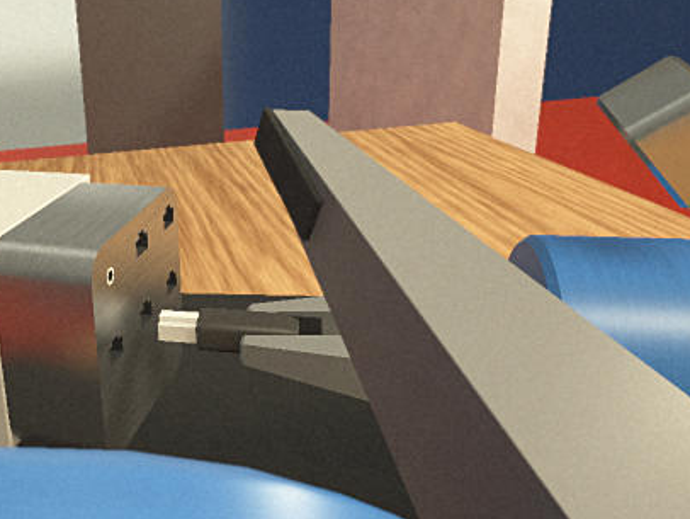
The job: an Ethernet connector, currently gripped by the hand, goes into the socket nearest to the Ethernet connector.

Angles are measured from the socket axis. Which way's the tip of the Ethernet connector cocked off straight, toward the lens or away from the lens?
Toward
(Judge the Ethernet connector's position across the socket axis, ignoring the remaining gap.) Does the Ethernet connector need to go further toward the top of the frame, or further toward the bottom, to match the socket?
Further toward the top
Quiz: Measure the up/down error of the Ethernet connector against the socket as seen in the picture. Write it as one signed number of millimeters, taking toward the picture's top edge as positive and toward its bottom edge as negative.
-4 mm
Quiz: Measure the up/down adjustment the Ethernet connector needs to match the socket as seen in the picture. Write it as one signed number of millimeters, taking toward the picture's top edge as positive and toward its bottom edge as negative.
+4 mm
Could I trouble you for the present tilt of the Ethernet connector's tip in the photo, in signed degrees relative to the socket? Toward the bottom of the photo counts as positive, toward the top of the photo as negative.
+4°
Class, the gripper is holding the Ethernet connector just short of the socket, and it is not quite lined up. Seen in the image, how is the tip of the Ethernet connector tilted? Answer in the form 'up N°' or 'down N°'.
down 4°
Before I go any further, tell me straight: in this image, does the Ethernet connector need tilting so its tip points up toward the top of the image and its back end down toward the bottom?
Yes
